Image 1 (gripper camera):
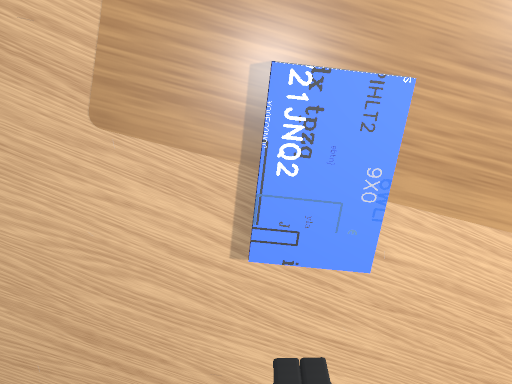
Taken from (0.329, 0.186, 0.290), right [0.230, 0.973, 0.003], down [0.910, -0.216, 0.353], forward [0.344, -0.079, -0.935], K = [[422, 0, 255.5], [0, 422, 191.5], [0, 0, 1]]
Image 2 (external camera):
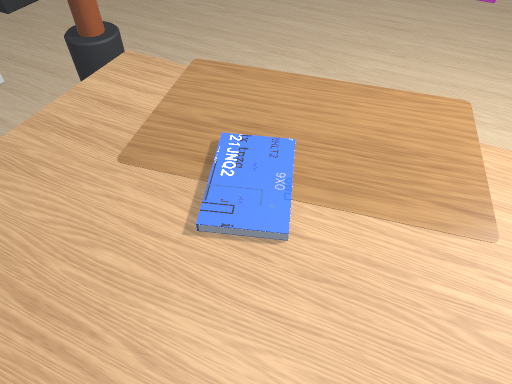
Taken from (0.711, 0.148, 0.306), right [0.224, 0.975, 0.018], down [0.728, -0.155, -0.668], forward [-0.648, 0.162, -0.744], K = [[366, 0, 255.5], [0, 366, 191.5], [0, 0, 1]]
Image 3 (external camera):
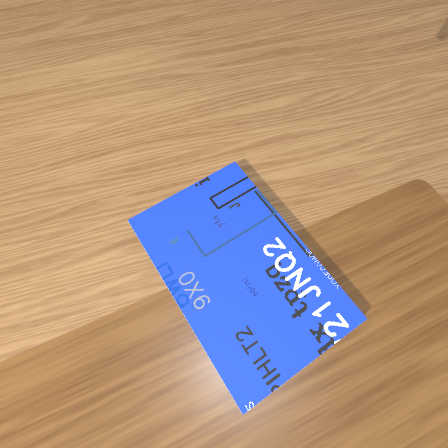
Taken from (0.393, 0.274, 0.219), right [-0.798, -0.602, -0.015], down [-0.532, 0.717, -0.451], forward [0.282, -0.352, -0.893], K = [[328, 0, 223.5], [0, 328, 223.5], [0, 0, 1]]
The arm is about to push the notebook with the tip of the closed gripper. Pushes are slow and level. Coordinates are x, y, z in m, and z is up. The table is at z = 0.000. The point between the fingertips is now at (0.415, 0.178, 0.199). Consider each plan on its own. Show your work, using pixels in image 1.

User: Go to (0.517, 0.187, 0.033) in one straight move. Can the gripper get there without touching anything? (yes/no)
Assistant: Path of the gripper's tip: (299, 366) to (317, 302)
Height above the table: 0.199 m to 0.033 m
Nothing is in the way.
Answer: yes

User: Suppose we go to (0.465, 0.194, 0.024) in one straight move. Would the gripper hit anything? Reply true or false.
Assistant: Path of the gripper's tip: (299, 366) to (311, 231)
Height above the table: 0.199 m to 0.024 m
Nothing is in the way.
Answer: false

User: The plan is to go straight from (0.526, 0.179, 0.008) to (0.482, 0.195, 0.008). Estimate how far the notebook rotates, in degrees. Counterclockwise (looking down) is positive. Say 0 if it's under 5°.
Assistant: Center of mass: (324, 174)
Path: (304, 295) to (313, 242)
The line of the push goes through the center of mass.
That leaves almost no lever to turn it.
Answer: 0

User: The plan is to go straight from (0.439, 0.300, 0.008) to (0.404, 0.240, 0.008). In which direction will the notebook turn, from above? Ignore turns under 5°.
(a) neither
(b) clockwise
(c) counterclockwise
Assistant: Center of mass: (324, 174)
Path: (452, 155) to (358, 128)
Looking along the push, its line passes 0.038 m right of the center of mass.
Pushing on the right turns it counterclockwise.
Answer: c

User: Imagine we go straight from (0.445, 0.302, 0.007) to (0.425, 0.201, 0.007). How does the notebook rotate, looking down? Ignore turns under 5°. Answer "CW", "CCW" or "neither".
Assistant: Center of mass: (324, 174)
Path: (455, 163) to (307, 169)
Looking along the push, its line passes 0.005 m right of the center of mass.
Pushing on the right turns it counterclockwise.
Answer: CCW

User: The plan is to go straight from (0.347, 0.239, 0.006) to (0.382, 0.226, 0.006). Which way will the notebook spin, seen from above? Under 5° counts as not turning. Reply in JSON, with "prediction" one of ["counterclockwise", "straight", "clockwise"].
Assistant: Center of mass: (324, 174)
Path: (342, 40) to (332, 100)
Looking along the push, its line passes 0.003 m right of the center of mass.
That leaves almost no lever to turn it.
Answer: {"prediction": "straight"}
